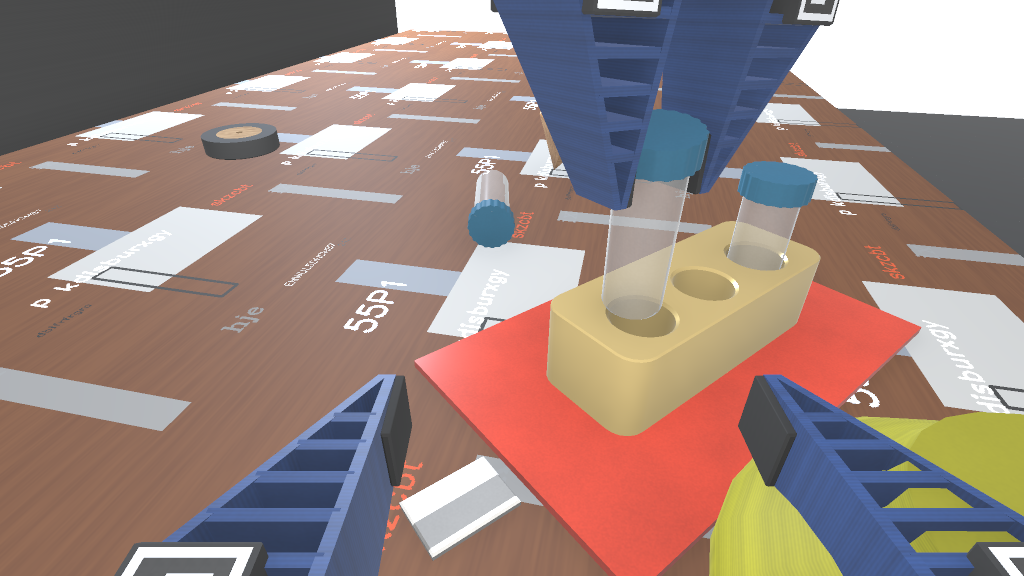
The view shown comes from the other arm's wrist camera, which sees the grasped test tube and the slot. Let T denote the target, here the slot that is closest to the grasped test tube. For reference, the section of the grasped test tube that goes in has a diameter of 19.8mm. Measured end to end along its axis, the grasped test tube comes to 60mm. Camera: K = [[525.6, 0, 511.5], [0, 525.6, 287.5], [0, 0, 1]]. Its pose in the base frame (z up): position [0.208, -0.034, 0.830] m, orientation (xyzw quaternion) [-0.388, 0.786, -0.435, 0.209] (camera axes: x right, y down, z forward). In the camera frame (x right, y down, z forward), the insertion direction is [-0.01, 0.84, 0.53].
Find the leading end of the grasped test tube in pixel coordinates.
(631, 300)
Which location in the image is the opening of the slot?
(642, 315)
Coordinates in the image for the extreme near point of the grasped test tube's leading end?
(628, 319)
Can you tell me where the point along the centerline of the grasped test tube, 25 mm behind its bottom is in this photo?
(641, 239)
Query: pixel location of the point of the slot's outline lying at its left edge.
(608, 309)
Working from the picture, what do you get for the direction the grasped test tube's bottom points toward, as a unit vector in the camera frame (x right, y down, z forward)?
[0.03, 0.75, 0.66]
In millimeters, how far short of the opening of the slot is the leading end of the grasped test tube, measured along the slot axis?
2 mm
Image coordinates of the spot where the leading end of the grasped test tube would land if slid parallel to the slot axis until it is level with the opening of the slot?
(630, 304)
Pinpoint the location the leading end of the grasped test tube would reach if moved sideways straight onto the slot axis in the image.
(642, 310)
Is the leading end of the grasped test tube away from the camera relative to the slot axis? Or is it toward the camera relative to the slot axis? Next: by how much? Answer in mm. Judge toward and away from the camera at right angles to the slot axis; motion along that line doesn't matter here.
5 mm away
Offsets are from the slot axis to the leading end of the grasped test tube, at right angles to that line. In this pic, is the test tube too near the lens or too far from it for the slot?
Too far
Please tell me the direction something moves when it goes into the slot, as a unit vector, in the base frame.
[0.00, 0.00, -1.00]
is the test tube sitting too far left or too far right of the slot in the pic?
too far left
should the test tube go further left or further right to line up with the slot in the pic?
further right
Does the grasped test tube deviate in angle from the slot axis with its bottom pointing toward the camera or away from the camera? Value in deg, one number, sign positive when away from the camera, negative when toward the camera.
+10
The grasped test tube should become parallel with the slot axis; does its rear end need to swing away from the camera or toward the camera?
Away
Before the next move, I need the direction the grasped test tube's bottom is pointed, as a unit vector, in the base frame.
[0.10, -0.13, -0.99]
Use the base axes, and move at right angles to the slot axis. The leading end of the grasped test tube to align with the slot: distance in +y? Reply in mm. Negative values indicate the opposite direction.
+2
